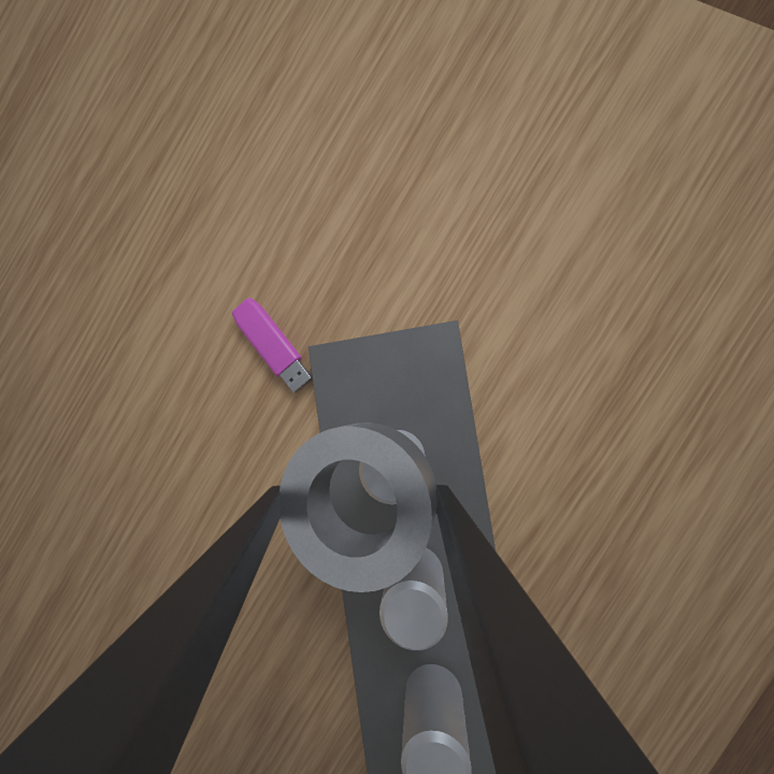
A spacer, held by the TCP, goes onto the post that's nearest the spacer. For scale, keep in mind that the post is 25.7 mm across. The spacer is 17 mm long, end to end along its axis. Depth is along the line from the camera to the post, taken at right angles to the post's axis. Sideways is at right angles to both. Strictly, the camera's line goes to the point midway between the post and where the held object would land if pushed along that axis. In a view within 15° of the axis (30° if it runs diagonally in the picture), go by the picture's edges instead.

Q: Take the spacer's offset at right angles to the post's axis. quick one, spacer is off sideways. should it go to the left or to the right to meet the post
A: to the right

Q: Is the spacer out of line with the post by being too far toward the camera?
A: No

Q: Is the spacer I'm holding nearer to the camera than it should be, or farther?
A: It's farther than it should be.

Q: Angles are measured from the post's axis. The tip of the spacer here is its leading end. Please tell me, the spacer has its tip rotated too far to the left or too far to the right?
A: Too far to the right.

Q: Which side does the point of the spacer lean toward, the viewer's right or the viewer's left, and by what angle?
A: The viewer's right, 7°

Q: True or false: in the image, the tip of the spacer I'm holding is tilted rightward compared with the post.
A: True
